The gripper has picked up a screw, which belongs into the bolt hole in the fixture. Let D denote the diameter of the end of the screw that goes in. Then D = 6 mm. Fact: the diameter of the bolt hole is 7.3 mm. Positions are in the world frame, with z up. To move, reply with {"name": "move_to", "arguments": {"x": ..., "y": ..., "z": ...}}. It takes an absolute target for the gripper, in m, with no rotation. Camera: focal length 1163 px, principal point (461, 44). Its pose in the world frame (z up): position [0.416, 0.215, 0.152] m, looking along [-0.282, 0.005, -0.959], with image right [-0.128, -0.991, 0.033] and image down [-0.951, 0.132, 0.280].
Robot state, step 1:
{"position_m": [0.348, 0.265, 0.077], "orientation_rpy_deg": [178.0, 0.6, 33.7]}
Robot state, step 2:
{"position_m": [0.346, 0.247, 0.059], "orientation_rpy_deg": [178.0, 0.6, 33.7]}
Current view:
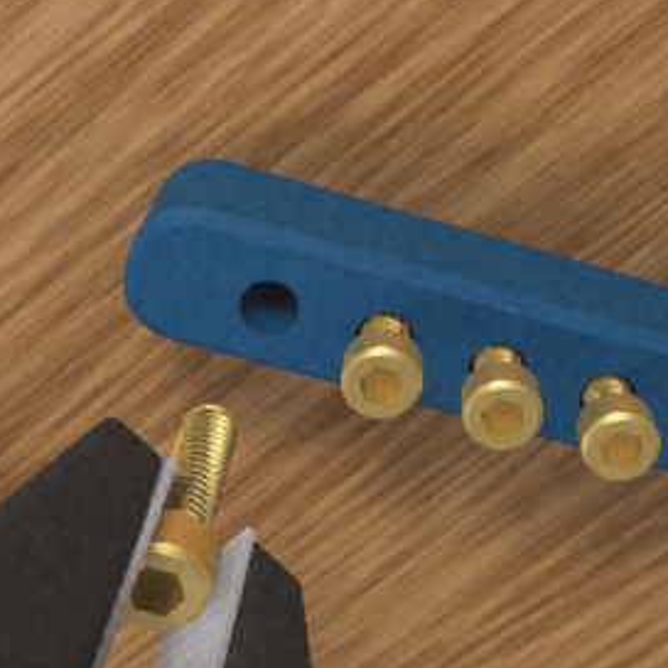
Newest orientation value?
[178.0, 0.6, 33.7]
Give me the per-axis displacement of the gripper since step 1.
[-0.002, -0.018, -0.018]
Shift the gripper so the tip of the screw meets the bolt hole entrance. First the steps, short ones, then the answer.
Now at [0.346, 0.247, 0.059]
Move by [0.003, -0.004, -0.019]
x: 0.346 + 0.003 = 0.349
y: 0.247 - 0.004 = 0.243
z: 0.059 - 0.019 = 0.040
Answer: {"name": "move_to", "arguments": {"x": 0.349, "y": 0.243, "z": 0.040}}
